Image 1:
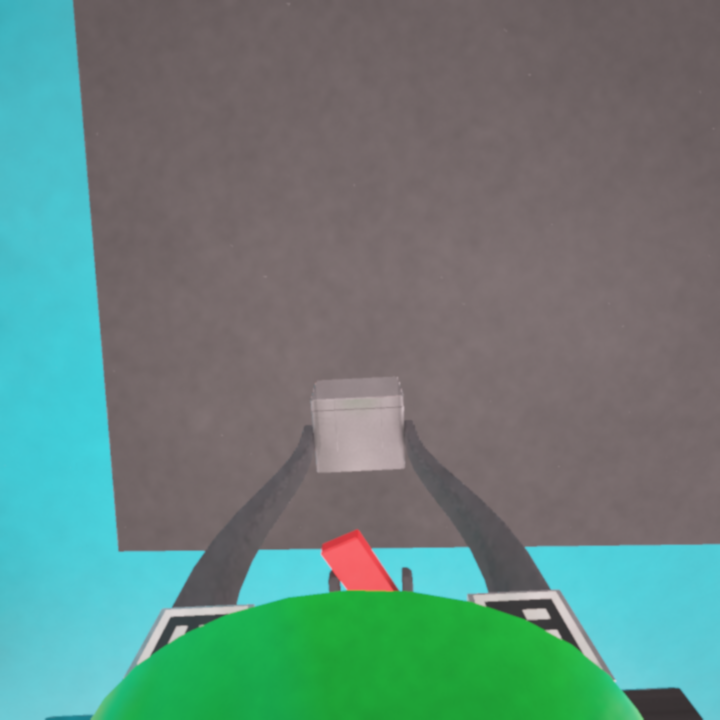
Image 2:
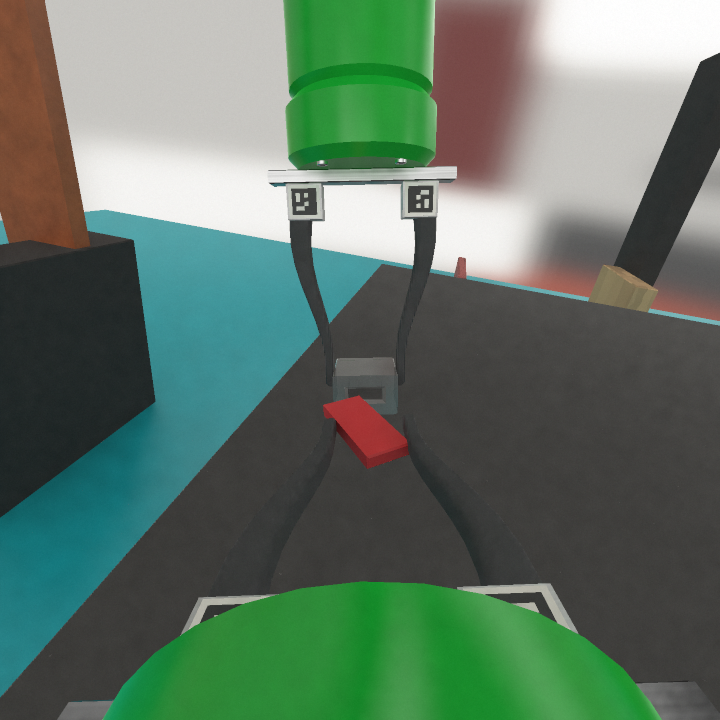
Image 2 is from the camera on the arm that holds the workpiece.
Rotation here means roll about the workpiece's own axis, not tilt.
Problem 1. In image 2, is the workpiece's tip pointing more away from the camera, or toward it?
away
